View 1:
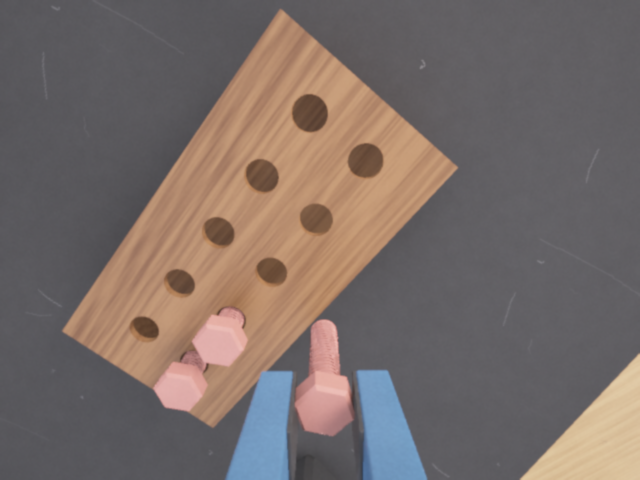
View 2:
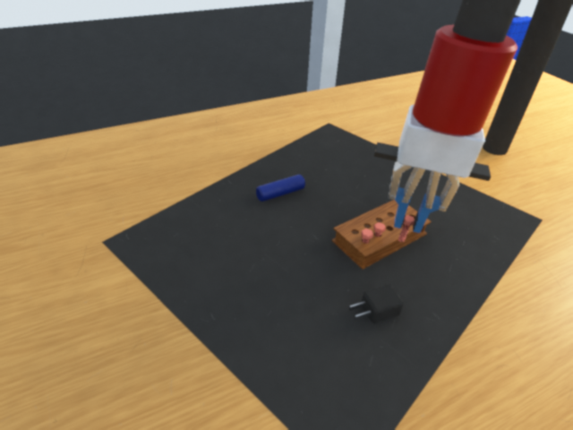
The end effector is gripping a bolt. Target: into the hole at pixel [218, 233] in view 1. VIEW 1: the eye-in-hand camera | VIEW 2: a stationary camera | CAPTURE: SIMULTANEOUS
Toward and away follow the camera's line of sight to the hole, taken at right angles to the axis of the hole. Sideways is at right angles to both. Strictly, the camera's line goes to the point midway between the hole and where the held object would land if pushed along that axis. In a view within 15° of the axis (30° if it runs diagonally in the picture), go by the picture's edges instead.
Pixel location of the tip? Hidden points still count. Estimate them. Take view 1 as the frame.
[323, 330]
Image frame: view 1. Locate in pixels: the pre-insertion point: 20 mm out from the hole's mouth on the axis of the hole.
[193, 259]
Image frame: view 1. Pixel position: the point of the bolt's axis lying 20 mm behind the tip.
[324, 371]
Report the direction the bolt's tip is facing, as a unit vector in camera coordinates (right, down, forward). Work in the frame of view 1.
[0.00, -0.30, 0.95]
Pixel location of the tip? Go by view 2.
[401, 240]
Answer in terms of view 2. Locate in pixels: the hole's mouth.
[379, 220]
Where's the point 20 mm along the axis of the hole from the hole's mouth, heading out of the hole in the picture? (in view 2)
[382, 208]
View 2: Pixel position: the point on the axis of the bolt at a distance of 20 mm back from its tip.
[405, 227]
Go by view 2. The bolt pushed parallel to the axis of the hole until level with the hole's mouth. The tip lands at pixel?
[401, 240]
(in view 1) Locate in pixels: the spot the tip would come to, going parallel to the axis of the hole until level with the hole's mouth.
[323, 328]
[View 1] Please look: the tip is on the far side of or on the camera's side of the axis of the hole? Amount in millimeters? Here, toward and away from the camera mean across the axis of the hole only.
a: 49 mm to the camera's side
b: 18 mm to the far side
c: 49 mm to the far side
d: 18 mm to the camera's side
b
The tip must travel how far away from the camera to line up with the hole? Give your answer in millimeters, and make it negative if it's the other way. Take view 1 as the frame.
-18
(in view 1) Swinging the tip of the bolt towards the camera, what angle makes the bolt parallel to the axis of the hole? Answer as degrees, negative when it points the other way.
+2.5
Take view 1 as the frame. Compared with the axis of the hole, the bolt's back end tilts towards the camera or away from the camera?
Towards
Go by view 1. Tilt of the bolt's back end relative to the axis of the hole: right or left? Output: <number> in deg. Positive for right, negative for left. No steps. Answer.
+1.8
